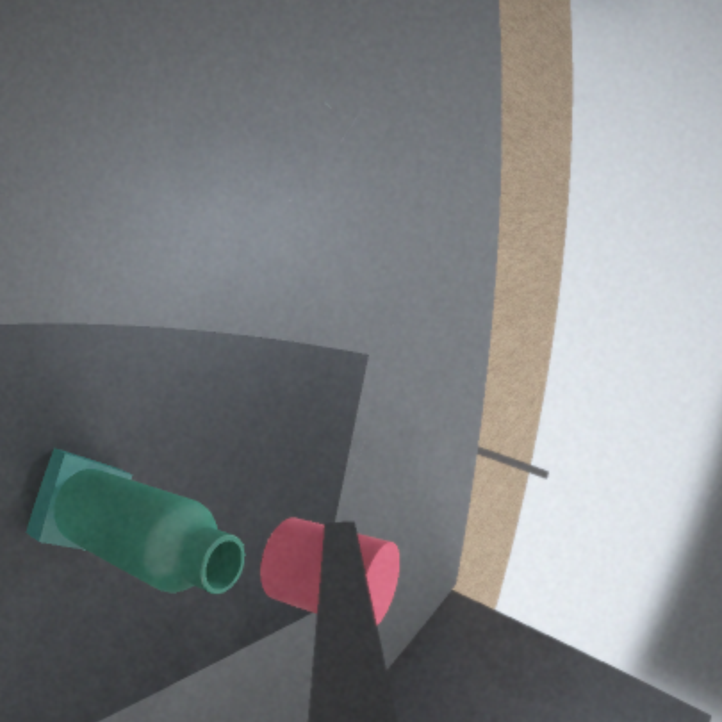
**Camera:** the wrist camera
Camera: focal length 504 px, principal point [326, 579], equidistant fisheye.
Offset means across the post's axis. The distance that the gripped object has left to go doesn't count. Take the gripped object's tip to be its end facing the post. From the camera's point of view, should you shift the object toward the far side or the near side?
The far side
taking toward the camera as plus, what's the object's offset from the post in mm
+6 mm
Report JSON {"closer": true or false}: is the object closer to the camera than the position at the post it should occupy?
{"closer": true}
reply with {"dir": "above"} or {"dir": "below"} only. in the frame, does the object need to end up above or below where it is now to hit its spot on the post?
{"dir": "below"}
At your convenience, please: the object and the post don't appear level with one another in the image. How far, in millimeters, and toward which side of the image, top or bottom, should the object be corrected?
Toward the bottom, 9 mm
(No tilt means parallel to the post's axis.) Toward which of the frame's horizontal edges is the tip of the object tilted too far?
Toward the bottom edge
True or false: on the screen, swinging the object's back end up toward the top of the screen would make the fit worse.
True
